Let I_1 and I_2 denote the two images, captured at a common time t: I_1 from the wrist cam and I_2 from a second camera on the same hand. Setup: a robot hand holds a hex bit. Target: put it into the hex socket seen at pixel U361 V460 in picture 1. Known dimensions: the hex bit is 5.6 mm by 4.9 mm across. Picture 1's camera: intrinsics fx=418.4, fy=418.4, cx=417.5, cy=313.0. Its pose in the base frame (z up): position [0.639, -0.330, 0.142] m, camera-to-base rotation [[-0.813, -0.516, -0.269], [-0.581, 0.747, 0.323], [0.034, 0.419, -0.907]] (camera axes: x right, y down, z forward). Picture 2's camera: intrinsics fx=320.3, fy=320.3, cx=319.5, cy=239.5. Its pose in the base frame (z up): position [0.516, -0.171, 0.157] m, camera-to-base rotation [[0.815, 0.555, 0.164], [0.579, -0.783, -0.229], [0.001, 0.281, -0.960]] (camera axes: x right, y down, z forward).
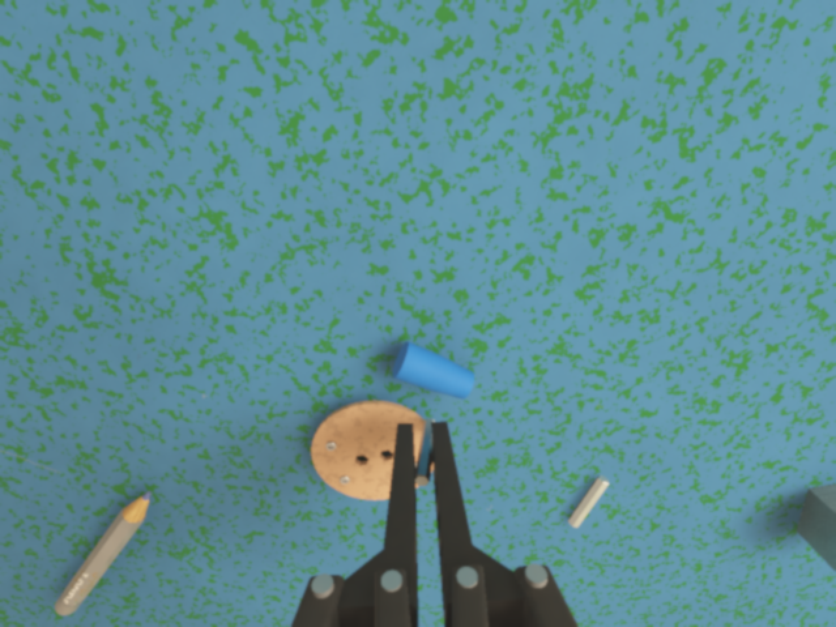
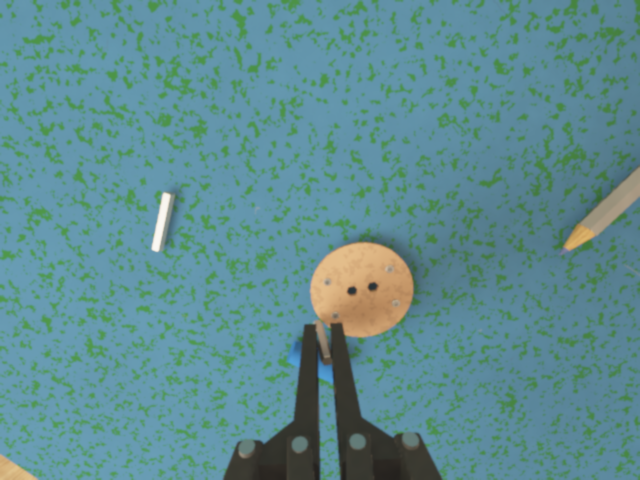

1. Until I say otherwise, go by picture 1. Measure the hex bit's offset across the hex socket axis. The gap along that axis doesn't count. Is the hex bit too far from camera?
No
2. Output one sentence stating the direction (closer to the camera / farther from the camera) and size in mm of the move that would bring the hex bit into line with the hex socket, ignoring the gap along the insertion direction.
Move it 21.4 mm farther from the camera.
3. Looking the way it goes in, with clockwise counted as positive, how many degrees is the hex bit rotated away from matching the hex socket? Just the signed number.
+10
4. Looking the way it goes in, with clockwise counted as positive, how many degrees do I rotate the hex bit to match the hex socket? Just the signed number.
-10
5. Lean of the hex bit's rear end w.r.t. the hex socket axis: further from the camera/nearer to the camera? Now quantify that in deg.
0 degrees
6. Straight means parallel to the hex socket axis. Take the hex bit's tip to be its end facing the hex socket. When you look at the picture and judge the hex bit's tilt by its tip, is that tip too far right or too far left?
The tip is too far right.
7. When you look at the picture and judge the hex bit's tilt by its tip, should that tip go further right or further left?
The tip should go further left.
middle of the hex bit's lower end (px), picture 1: (430, 423)
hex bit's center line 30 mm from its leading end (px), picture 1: (421, 480)
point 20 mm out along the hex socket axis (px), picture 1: (357, 499)
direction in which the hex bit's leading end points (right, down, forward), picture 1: [0.12, -0.41, 0.91]
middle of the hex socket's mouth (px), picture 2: (373, 287)
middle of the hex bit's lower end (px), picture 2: (317, 323)
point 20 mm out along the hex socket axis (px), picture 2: (380, 305)
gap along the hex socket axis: 1.6 mm
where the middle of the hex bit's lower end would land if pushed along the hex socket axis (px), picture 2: (317, 322)
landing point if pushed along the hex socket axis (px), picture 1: (429, 420)
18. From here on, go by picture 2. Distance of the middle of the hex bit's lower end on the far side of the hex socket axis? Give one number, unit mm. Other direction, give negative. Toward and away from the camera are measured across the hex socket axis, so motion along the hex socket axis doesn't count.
15.4
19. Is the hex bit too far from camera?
Yes
